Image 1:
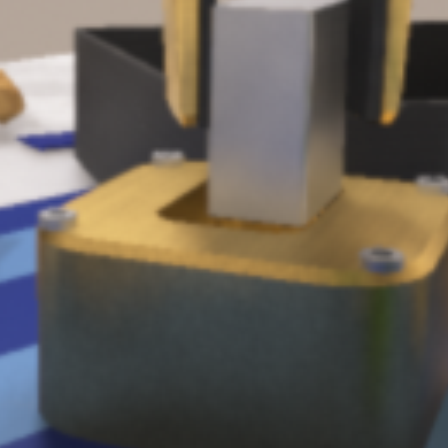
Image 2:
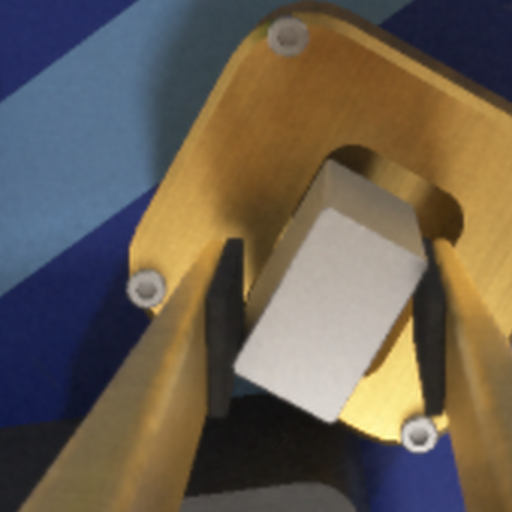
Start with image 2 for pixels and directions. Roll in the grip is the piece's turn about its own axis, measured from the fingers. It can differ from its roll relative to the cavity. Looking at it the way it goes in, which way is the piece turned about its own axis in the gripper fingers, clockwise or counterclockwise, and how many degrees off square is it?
30° clockwise

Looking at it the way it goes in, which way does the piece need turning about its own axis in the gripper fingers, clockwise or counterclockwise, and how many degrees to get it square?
30° counterclockwise

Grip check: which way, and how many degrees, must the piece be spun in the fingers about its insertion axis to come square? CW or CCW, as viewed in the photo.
CCW 30°

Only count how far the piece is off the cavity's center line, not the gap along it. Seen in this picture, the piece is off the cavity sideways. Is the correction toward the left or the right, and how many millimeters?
Toward the right, 3.2 mm

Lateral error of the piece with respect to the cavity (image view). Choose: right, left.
Left

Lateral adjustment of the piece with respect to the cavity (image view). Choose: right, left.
Right

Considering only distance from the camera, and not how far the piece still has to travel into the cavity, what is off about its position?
It is too close to the camera

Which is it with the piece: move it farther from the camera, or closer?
Move it farther from the camera, 1.8 mm.

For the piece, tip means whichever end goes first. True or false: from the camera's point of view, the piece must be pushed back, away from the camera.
True
